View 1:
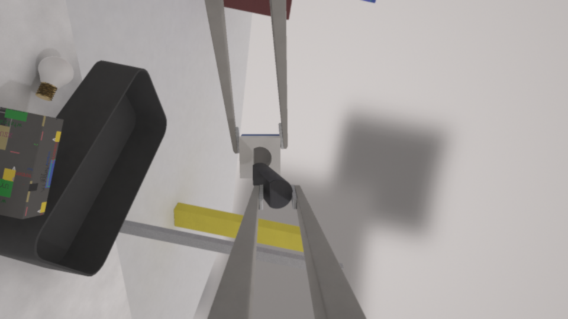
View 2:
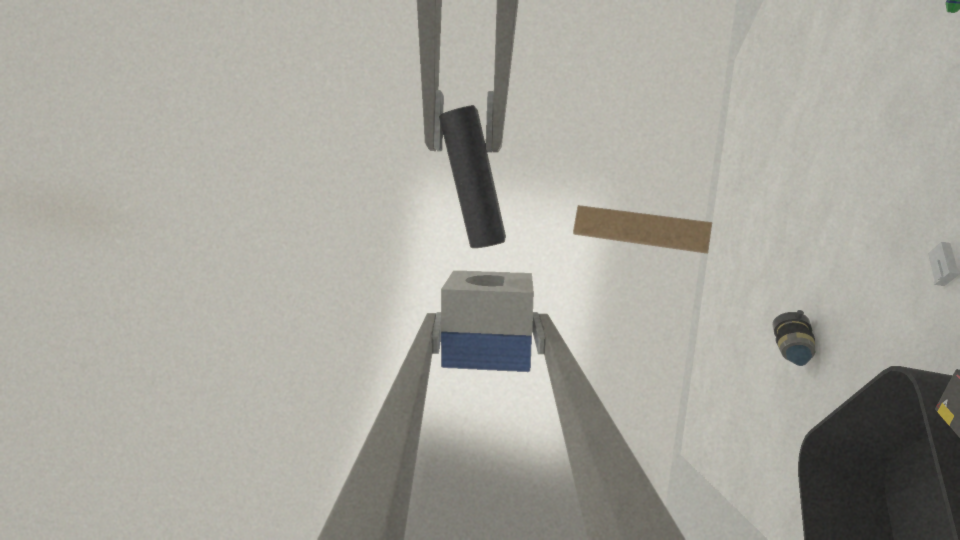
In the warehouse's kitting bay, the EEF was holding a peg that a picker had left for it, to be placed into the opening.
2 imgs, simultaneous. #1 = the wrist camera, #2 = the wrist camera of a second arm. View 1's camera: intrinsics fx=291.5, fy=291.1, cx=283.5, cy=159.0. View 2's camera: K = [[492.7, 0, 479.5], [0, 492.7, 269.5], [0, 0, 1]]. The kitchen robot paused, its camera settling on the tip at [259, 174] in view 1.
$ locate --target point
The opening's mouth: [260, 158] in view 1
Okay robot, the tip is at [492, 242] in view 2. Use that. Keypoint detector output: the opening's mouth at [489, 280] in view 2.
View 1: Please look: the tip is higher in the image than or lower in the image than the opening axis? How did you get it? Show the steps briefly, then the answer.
Tip at [259, 174], opening at [260, 158]
Gap along the axis ≈ 11.2 mm
Pushed straight in, it lands at [259, 170]
Its miss has a component of 12.0 px toward the bottom of the picture
Scale that way ≈ 1.43 px/mm
Offset = 12.0 / 1.43 = 8.4 mm
Answer: lower

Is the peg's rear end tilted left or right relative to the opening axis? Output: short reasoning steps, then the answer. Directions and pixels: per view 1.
Tip at [259, 174]
30 mm back along its center line: [271, 186]
If it were straight, that would be at [257, 187]
The difference has a component of 13.4 px right
At about 1.83 px/mm, that's 13.4 / 1.83 = 7.3 mm
Its rear end leans asin(7.3 / 30) = 14° that way, so its tip points left
Answer: right
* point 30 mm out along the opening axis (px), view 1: [258, 168]
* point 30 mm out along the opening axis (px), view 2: [492, 187]
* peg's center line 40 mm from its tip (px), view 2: [465, 122]
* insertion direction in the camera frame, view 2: [-0.02, 0.98, 0.21]
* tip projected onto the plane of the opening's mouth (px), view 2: [492, 274]
